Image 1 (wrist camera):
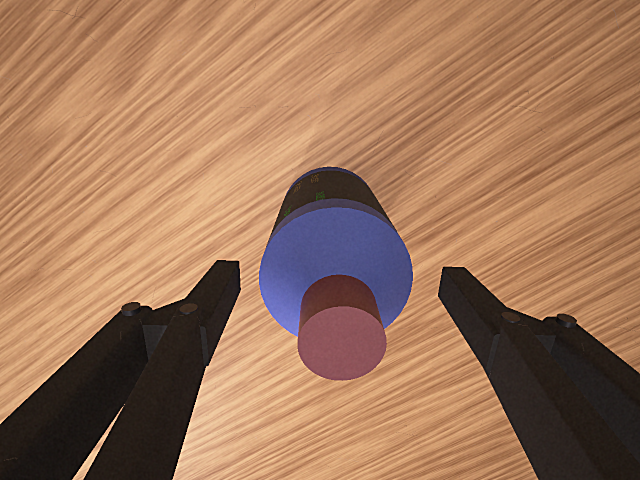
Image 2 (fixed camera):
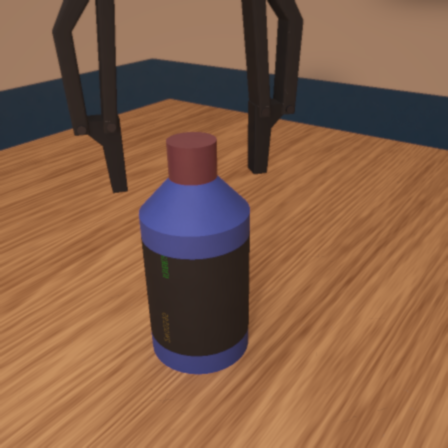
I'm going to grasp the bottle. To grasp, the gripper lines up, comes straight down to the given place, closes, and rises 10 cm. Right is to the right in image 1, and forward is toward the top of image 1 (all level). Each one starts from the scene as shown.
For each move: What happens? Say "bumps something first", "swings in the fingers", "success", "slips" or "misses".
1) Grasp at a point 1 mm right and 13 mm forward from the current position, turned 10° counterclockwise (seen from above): slips
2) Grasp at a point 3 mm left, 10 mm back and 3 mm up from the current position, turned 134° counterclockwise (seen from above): success
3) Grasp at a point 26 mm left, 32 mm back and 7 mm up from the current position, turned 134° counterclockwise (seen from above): misses
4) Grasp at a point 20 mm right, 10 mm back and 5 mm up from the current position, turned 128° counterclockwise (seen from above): slips
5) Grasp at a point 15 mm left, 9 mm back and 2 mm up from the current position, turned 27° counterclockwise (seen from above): success
